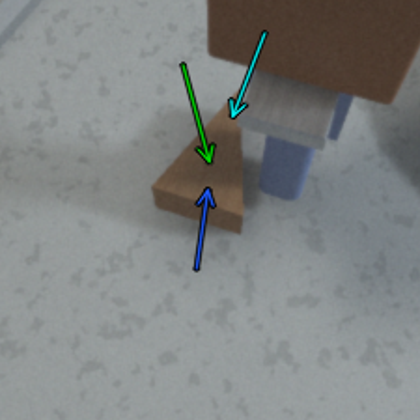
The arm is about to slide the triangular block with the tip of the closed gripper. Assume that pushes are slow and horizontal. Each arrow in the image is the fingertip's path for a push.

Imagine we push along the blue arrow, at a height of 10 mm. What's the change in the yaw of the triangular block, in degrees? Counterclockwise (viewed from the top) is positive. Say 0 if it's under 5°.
0

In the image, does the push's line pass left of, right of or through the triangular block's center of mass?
Through it

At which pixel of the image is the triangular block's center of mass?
(212, 172)

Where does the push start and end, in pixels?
From (196, 268) to (207, 190)
